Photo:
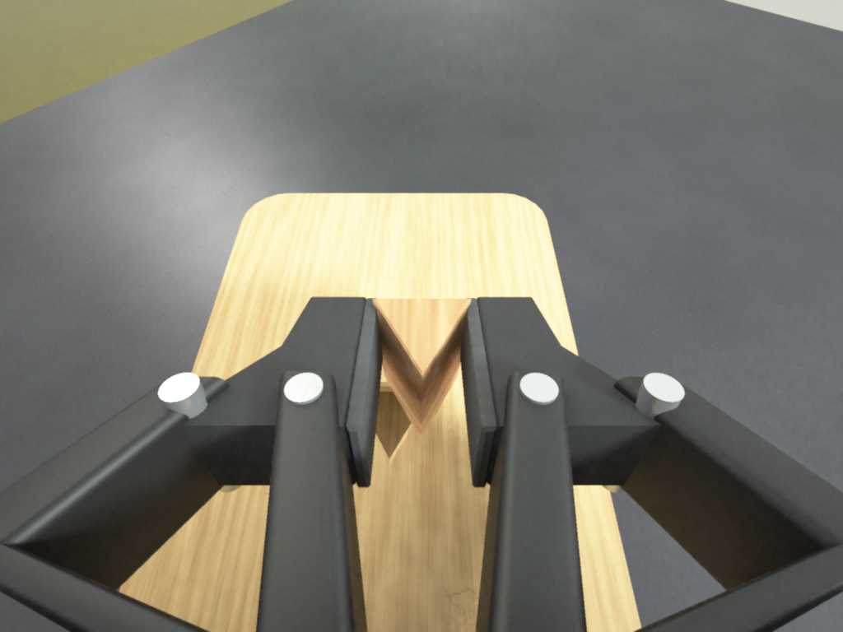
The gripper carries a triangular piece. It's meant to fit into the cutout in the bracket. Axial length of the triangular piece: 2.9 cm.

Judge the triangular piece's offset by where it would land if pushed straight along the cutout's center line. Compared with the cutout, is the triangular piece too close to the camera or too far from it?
Too close

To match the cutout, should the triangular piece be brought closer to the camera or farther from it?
Farther

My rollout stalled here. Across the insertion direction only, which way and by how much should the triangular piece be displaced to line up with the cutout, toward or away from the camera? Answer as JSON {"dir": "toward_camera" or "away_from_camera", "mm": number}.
{"dir": "away_from_camera", "mm": 0.8}

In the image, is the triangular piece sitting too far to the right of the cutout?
Yes

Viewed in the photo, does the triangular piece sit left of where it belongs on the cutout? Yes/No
No

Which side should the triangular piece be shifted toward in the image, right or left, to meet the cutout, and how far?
Left, 6.6 mm
